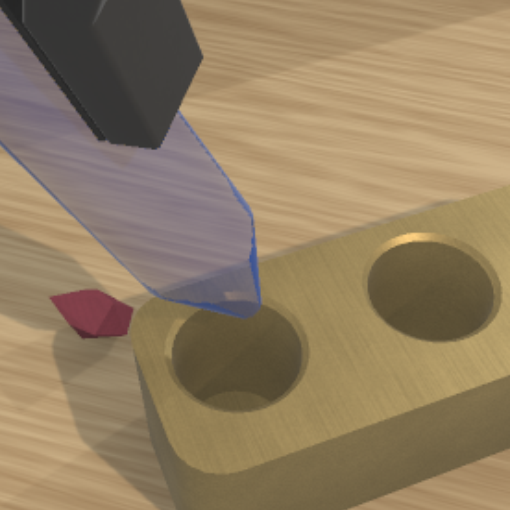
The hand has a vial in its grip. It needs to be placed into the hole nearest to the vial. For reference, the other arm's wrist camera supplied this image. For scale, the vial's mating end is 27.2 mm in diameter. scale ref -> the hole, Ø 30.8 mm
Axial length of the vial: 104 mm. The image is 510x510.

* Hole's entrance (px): [236, 349]
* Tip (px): [248, 305]
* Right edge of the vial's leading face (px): [261, 301]
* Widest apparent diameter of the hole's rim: 131 px
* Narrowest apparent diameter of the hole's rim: 110 px
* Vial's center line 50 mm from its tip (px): [125, 163]
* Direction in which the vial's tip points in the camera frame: [0.48, 0.47, 0.74]
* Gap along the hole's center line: 8.6 mm
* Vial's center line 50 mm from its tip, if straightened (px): [252, 138]
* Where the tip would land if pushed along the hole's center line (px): [247, 327]

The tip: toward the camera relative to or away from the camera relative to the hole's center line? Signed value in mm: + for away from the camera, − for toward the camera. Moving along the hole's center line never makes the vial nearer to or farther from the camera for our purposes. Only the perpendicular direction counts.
6.3

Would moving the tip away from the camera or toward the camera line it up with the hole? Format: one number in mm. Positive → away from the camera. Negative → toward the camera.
-6.3

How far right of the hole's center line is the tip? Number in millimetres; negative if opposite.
2.4

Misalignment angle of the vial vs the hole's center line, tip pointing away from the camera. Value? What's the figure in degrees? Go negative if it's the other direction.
0.9

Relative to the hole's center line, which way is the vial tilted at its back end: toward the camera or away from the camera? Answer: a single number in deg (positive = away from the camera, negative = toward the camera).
-0.9

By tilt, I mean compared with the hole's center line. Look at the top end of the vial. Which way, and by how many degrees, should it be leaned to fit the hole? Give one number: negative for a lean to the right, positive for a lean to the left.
-27.4°

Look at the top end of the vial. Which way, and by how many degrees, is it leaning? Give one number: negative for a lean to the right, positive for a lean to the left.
+27.4°
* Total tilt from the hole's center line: 27.4°
